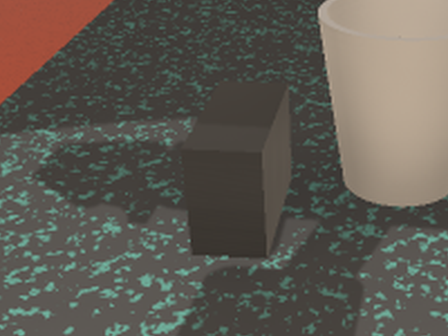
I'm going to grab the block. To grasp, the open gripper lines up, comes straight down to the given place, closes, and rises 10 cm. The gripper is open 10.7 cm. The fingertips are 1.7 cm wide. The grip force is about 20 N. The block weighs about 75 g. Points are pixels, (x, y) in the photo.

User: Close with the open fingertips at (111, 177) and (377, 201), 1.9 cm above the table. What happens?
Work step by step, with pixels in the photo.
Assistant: Way in: clear.
The fingers overlap it by 2.7 cm from their tips.
Width at the pads: 2.9 cm
Once gripped, the pads press on it head-on.
Weight: about 75 g
Center of mass: (242, 165), 1.2 cm horizontally from the middle of where it's gripped
The pads can hold that.
Answer: It's held firmly, and lifts cleanly.
